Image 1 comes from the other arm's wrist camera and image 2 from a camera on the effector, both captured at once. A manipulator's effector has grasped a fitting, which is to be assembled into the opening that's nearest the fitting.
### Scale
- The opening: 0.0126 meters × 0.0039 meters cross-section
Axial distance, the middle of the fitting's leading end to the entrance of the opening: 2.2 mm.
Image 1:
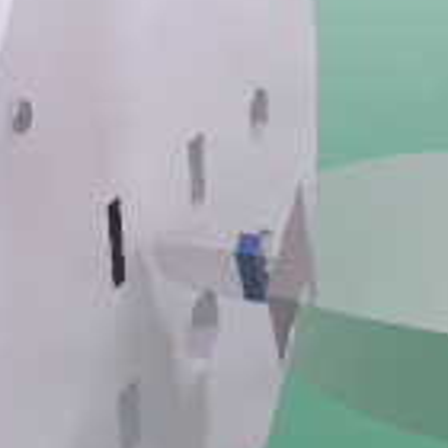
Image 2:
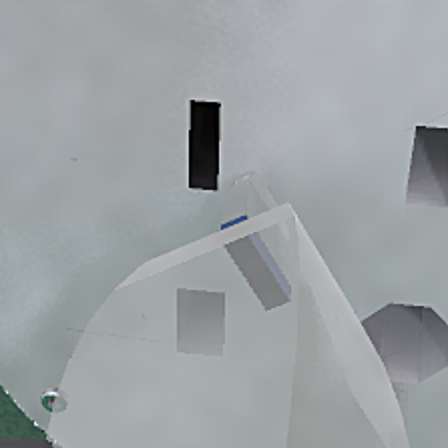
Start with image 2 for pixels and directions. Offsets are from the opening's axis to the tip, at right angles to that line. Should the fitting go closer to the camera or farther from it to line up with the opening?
Closer
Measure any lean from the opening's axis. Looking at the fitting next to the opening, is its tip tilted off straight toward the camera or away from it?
Its tip is tilted off toward the camera.
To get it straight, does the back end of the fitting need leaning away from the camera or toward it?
Toward the camera
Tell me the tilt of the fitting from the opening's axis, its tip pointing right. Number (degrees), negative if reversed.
-4
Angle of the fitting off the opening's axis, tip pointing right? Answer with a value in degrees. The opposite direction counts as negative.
-4
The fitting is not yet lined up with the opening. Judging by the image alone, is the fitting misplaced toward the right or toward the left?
Toward the right
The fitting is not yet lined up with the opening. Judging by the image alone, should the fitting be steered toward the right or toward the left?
Toward the left
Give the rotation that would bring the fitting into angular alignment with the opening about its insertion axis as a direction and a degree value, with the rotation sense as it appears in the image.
clockwise 30 deg
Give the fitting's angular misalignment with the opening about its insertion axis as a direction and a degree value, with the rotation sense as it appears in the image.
anticlockwise 30 deg
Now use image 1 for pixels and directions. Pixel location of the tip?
[156, 253]
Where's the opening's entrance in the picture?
[116, 243]
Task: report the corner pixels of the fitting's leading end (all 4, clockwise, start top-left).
[154, 234], [163, 262], [159, 272], [150, 245]
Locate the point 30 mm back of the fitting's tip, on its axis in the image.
[360, 285]
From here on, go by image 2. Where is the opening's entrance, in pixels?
[204, 146]
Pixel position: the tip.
[262, 194]
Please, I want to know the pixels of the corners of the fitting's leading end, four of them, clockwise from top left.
[244, 176], [257, 171], [281, 210], [268, 216]
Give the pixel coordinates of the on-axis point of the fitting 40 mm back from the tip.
[242, 408]
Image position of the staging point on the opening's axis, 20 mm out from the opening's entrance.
[180, 235]
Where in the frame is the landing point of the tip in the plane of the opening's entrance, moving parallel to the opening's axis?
[264, 184]
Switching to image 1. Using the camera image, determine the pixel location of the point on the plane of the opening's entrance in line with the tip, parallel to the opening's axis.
[143, 252]
